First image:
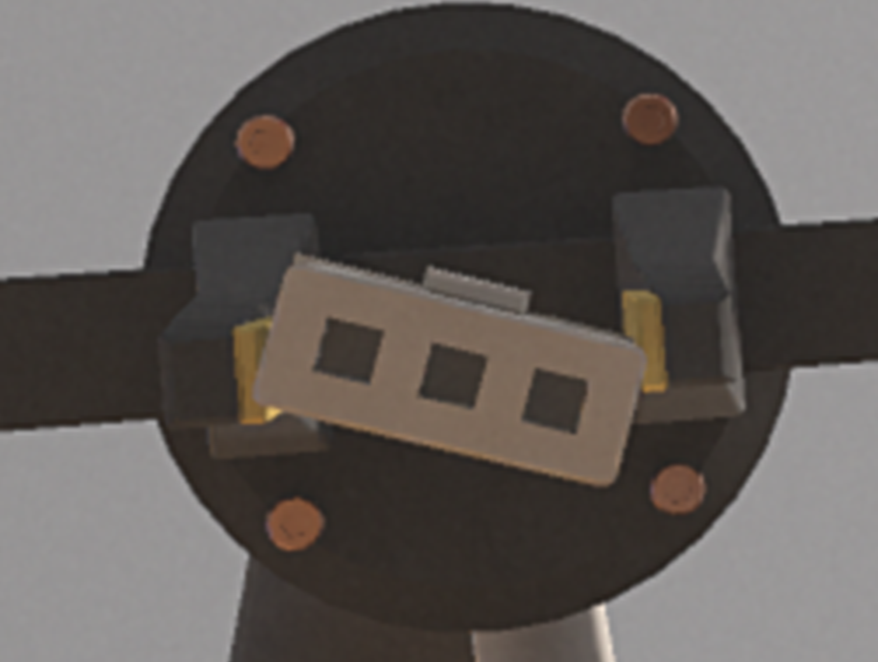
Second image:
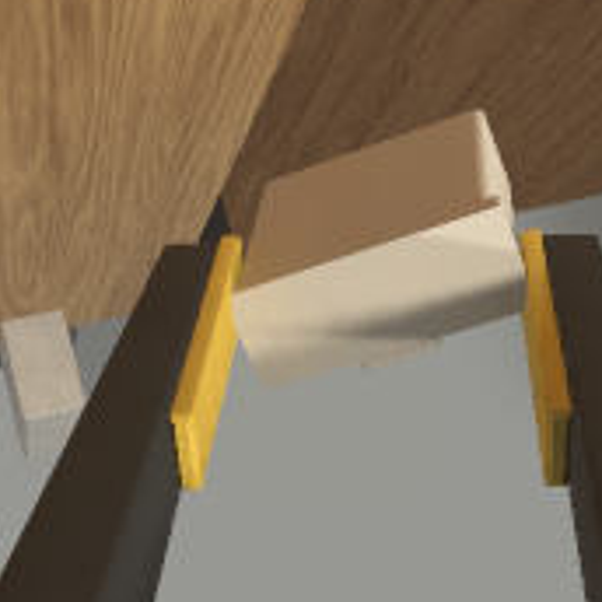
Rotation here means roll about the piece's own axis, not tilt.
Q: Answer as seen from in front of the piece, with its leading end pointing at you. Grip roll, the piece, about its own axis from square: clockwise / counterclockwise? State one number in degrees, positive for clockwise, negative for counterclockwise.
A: 19
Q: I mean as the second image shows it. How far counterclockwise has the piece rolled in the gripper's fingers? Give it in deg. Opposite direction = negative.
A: 19
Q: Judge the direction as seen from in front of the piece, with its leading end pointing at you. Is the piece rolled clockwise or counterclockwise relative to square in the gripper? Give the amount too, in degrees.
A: clockwise, 19°
